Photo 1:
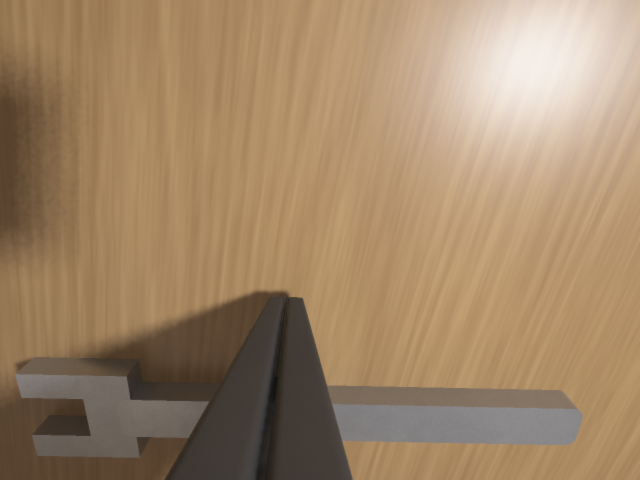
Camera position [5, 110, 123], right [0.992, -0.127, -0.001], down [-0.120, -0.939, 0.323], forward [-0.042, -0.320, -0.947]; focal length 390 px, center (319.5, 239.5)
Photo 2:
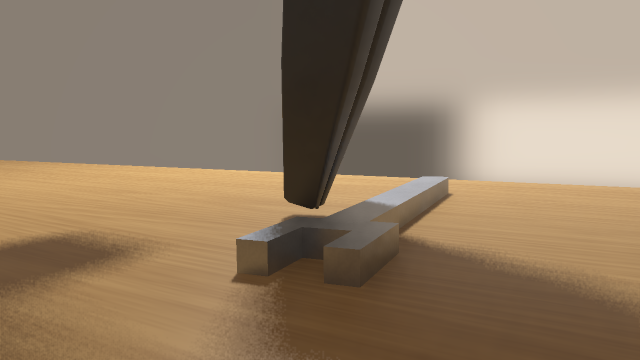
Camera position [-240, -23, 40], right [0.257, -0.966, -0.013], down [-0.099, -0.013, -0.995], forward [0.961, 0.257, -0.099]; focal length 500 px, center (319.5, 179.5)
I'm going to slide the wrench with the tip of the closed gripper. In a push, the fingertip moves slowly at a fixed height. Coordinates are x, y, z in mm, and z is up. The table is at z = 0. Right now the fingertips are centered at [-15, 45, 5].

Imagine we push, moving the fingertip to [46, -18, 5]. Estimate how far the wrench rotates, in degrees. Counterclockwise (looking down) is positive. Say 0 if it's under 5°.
-13

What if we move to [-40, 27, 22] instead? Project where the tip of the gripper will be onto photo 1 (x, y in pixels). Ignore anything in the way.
[212, 398]

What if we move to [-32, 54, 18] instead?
[222, 313]

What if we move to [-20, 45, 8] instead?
[270, 320]
